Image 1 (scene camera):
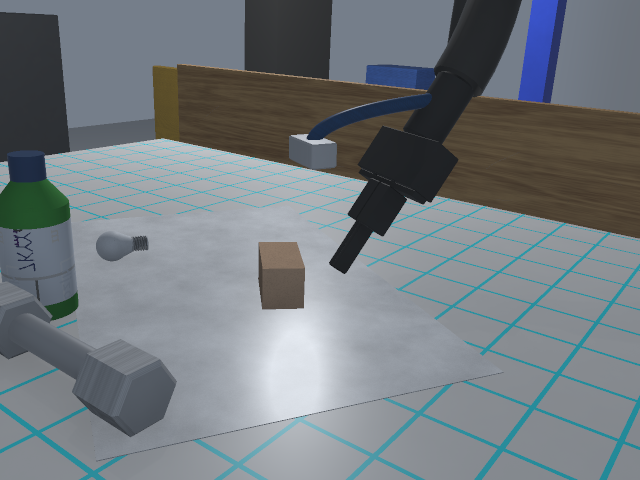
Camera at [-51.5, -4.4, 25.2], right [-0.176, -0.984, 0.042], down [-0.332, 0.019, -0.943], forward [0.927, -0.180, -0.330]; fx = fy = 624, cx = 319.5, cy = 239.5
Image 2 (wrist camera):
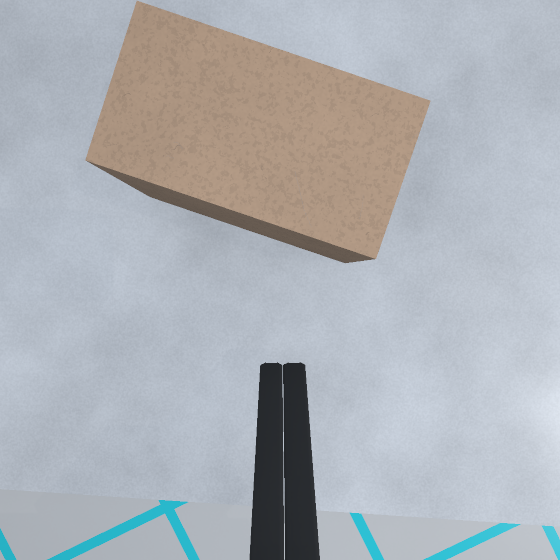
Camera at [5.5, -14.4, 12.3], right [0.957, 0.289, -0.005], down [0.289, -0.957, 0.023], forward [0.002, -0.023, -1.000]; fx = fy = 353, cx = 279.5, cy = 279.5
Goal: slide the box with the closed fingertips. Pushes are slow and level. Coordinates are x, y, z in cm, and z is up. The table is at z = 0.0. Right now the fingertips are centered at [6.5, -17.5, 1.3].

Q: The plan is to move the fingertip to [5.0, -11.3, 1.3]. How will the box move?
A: It slides, and turns counterclockwise by about 30° (seen from above).
